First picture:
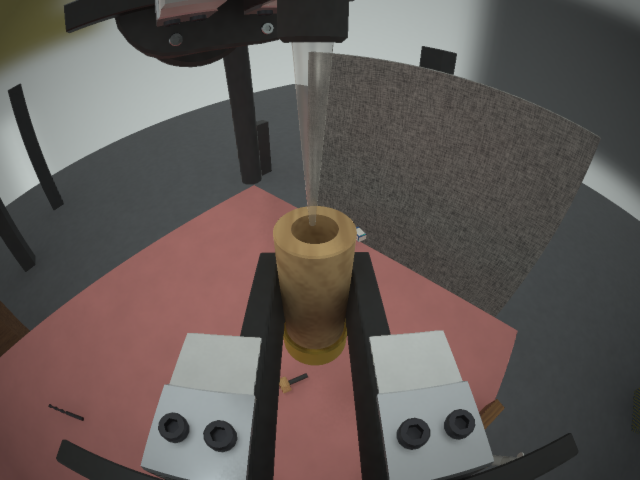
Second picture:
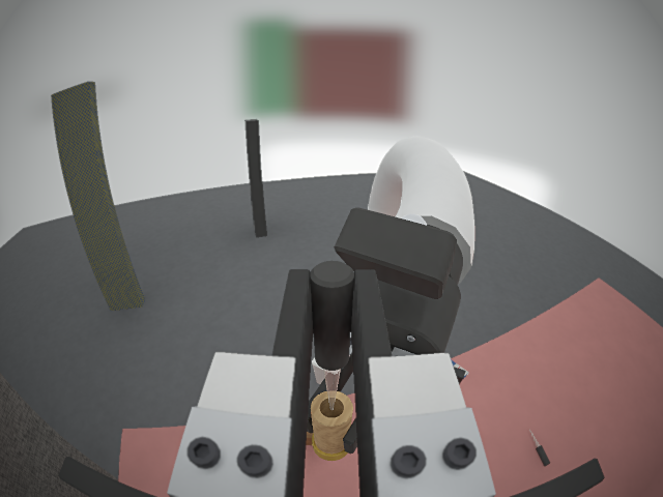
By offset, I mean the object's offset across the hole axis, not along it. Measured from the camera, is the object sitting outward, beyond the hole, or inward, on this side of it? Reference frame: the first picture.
Outward

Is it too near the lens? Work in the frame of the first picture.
No

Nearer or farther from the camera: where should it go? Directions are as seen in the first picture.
nearer
